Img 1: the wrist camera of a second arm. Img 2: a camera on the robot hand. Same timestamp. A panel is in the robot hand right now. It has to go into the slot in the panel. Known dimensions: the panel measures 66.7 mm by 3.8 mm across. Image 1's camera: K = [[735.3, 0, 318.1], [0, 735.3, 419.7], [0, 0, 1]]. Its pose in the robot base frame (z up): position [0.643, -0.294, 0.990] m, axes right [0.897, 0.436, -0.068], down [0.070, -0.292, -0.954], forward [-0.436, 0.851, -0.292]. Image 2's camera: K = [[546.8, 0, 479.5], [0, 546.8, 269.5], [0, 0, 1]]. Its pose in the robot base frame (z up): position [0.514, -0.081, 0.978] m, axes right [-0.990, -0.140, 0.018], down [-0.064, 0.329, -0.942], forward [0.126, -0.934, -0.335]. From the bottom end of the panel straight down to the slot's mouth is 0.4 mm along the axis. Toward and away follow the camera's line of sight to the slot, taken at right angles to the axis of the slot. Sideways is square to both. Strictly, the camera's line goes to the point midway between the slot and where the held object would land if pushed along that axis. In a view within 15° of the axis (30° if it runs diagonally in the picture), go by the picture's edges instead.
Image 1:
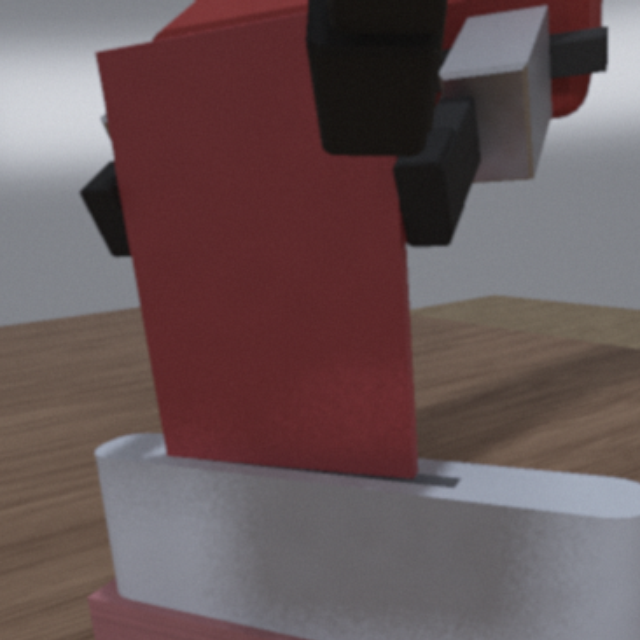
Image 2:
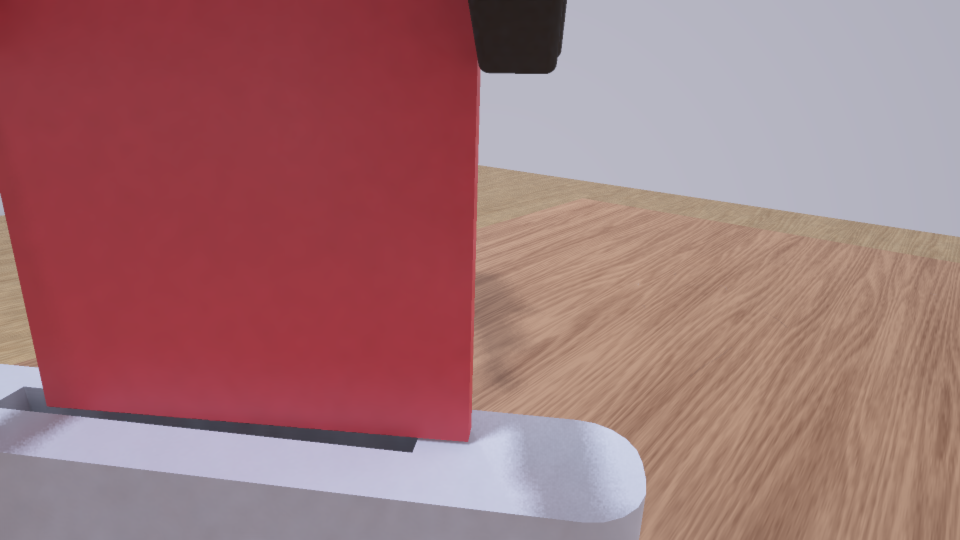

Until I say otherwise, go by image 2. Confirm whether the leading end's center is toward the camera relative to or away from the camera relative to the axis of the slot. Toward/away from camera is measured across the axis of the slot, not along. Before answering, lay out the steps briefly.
Image 2: leading end at (256, 417), slot at (201, 416)
Image 1: leading end at (284, 464), slot at (317, 467)
Let g be the gap along the axis, d the offset away from image 2's camera, and s the offset to the right in image 2
s ≈ 7.5 mm
In image 2 it looks -2.2 mm out along the axis: 0.86 g + 0.52 d - 0.02 s = -2.2
In image 1 it looks 1.5 mm out along the axis: 0.94 g - 0.35 d - 0.05 s = 1.5
Solving: g = 0.3 mm, d = -4.5 mm
So: Toward
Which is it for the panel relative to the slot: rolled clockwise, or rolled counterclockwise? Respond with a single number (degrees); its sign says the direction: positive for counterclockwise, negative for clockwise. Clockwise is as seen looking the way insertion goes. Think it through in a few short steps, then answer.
Across its leading end, its midline runs from (57, 401) to (469, 435)
Matched to the slot, that would run from (63, 397) to (468, 440)
So it's rolled about 2° counterclockwise
So: 2
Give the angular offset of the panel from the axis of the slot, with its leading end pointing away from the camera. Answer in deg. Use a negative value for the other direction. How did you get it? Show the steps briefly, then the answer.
If it were straight, the panel would be seen about 58° from end-on
It's seen about 60° from end-on
Its rear end leans 60 - 58 = 2° away from the camera, so its leading end points toward the camera
So: -2
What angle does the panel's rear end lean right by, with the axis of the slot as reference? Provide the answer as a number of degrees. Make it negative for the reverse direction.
2
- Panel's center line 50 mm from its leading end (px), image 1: (259, 257)
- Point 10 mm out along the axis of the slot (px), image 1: (314, 428)
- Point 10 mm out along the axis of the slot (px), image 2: (191, 359)
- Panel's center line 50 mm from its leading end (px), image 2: (222, 75)
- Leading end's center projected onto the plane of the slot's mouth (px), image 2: (256, 419)
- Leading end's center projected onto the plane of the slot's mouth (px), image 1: (284, 465)
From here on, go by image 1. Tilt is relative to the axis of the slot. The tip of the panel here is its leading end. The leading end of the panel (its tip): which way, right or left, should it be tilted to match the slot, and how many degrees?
Left, 2°
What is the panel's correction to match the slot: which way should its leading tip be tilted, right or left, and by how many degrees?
Left, 2 degrees
